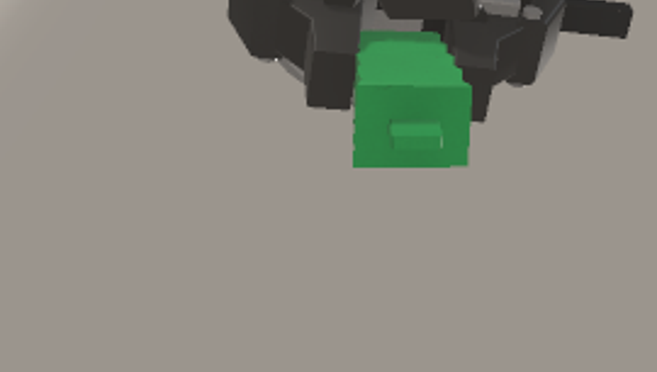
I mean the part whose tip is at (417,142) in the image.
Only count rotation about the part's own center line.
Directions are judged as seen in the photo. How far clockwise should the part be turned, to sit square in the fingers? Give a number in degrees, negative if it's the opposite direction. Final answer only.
5

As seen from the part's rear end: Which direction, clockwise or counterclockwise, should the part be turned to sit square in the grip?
Counterclockwise
